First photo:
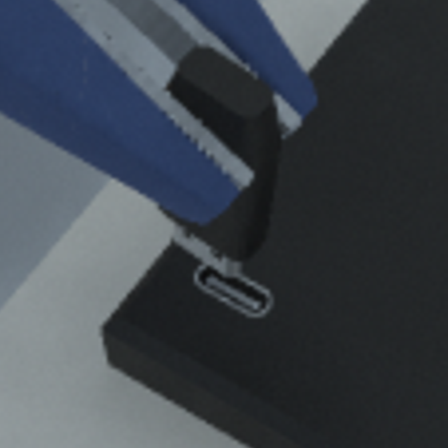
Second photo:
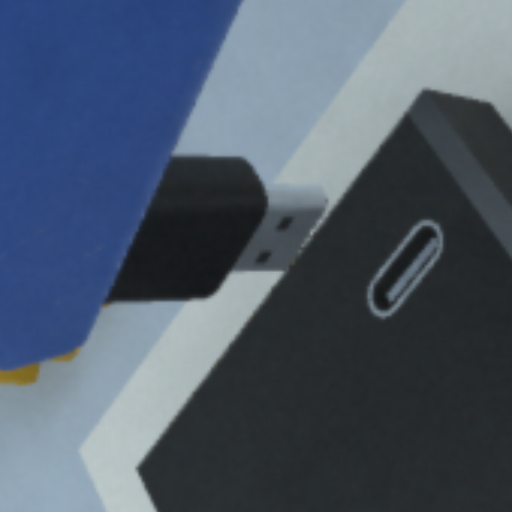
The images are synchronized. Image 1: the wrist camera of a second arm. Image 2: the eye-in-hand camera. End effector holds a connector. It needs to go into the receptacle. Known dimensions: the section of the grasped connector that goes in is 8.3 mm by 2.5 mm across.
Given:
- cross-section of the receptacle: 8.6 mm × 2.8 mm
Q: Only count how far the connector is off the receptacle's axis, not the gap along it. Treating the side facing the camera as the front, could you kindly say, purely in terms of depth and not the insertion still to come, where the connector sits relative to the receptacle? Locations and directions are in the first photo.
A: In front of it
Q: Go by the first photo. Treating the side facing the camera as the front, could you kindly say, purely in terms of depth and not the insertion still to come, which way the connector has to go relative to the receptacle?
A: Toward the back
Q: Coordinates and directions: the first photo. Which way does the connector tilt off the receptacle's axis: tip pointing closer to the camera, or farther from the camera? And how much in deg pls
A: Farther, 4°
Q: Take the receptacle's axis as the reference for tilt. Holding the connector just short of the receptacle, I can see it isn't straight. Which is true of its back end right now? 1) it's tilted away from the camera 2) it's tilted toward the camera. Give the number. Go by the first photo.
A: 2
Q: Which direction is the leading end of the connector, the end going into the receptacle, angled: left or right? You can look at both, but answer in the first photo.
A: left
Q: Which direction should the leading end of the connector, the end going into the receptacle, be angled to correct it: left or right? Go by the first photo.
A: right
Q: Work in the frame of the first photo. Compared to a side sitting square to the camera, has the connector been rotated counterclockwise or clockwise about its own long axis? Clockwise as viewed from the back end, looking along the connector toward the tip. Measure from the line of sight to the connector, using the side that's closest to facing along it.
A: Clockwise
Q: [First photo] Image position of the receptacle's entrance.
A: [233, 288]
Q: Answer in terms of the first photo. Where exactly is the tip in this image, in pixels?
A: [207, 251]
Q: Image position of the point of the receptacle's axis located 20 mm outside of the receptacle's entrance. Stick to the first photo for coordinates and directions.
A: [220, 188]
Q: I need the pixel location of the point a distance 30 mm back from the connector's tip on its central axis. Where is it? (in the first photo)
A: [223, 99]
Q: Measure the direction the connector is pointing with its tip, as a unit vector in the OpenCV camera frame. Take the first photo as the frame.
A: [-0.13, 0.52, 0.84]
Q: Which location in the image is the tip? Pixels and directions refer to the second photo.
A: [301, 228]
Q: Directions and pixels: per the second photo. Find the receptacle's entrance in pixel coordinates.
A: [405, 269]
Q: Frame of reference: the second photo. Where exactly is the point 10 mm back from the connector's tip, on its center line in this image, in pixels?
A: [193, 229]
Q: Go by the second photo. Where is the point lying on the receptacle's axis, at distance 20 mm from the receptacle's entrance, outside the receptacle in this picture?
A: [211, 245]
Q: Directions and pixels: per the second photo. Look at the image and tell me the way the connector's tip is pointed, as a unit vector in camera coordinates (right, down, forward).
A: [0.83, 0.02, 0.56]
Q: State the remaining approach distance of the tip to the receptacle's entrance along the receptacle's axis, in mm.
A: 10.3 mm
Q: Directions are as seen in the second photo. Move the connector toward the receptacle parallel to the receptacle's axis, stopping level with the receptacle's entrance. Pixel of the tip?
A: [396, 241]
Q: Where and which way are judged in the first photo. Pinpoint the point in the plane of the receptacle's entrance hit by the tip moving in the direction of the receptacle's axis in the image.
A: [214, 301]
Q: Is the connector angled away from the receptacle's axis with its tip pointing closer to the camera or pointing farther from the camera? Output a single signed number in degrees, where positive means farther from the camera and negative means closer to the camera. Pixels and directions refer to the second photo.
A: -4
